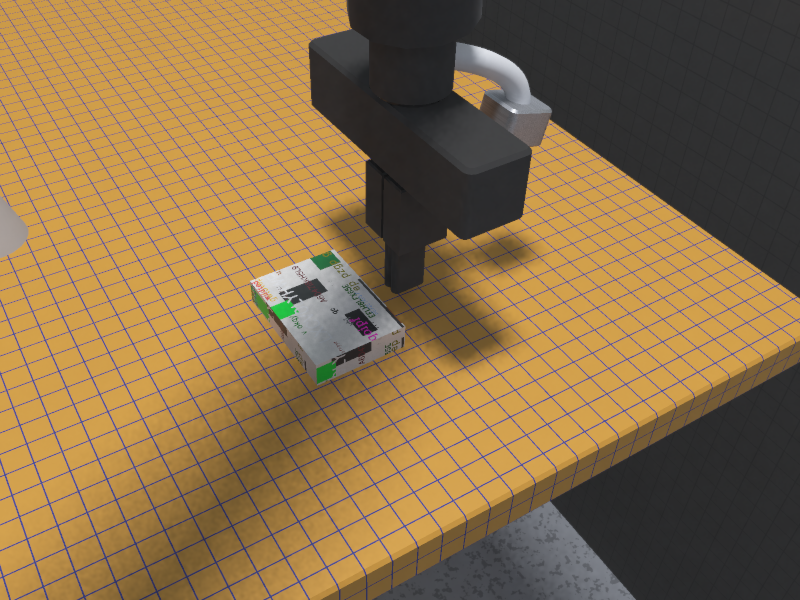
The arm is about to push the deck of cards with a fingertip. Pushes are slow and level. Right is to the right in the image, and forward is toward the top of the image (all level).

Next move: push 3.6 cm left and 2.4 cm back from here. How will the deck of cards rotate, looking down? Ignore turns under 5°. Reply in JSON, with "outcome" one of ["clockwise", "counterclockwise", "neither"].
{"outcome": "neither"}
